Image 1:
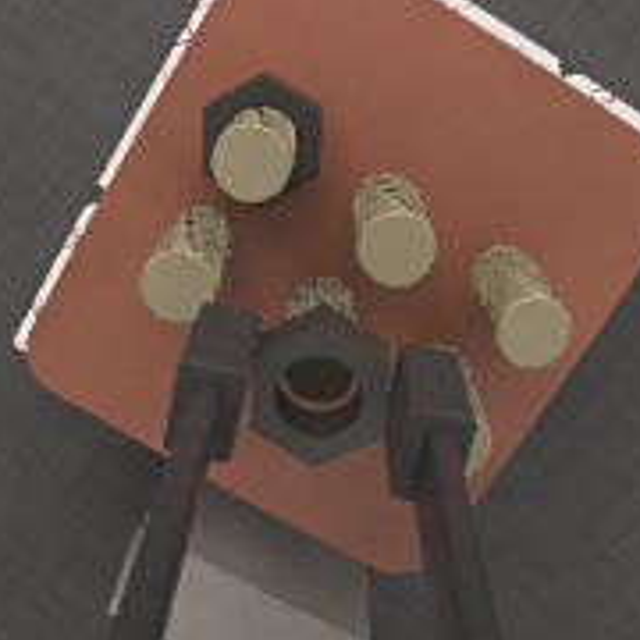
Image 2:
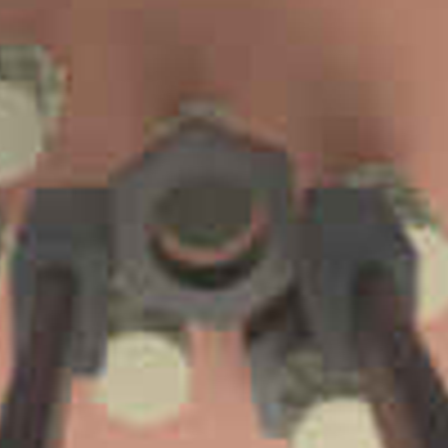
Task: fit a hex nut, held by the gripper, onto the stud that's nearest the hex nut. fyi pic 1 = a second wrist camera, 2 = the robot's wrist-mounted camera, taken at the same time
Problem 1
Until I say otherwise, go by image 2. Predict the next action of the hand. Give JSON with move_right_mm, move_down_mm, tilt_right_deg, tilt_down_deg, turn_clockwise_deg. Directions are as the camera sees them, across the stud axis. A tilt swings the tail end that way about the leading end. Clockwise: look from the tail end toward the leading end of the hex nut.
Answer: {"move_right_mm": 0.0, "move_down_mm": -0.2, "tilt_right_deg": 0, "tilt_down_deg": 0, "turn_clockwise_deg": 0}
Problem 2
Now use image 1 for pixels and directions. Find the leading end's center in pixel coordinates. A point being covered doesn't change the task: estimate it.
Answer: (320, 371)
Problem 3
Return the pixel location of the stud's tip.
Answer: (319, 369)
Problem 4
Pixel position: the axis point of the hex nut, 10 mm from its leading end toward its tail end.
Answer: (318, 397)
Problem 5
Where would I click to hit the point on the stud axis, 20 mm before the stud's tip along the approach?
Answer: (317, 422)
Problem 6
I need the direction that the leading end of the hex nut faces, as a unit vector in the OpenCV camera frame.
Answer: [0.04, -0.28, 0.96]
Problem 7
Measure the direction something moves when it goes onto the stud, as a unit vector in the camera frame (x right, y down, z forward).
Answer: [0.04, -0.27, 0.96]
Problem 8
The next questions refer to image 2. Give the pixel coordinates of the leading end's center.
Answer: (205, 209)
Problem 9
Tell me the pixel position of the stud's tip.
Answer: (205, 204)
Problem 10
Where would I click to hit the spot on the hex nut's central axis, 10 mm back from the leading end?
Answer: (207, 233)
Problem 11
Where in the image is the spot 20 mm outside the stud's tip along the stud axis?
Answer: (210, 253)
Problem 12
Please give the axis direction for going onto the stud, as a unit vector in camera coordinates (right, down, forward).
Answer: [0.00, -0.25, 0.97]
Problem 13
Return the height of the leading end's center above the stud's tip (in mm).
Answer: 1.5
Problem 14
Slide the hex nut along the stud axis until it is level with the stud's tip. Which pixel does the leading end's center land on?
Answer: (204, 206)
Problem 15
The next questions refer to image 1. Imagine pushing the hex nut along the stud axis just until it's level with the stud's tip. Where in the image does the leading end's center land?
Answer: (320, 368)
